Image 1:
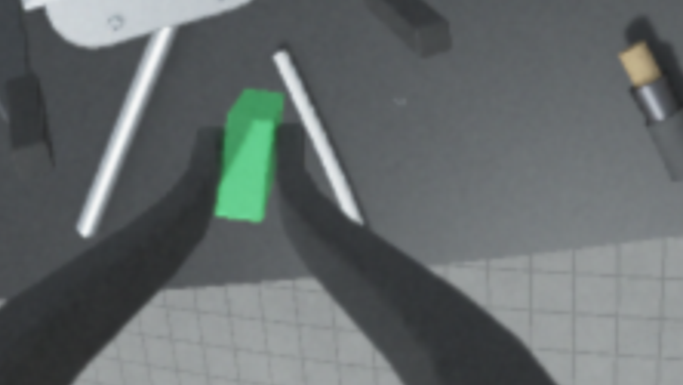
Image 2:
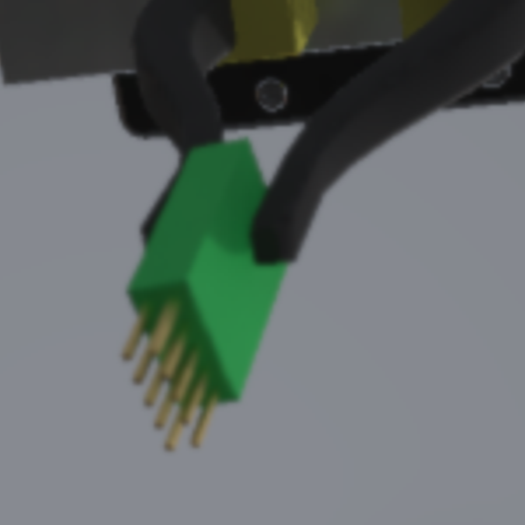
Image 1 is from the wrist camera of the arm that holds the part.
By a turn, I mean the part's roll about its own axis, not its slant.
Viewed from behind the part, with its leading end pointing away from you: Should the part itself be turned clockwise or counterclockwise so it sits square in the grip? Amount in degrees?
counterclockwise, 9°

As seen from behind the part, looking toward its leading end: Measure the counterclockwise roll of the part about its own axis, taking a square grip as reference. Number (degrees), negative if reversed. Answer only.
-9

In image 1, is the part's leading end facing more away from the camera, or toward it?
away
